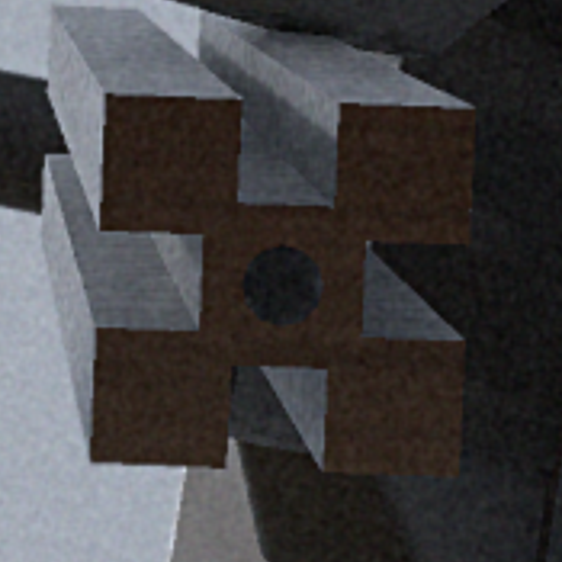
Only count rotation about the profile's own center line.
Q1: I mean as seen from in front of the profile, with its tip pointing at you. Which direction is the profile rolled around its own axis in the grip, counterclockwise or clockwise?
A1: Counterclockwise
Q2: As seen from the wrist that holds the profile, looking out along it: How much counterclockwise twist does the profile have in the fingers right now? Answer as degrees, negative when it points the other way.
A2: -7
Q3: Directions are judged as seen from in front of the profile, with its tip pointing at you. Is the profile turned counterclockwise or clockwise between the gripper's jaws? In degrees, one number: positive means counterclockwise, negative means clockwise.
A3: 7
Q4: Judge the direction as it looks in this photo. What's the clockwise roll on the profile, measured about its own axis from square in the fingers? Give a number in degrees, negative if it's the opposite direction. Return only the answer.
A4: -7
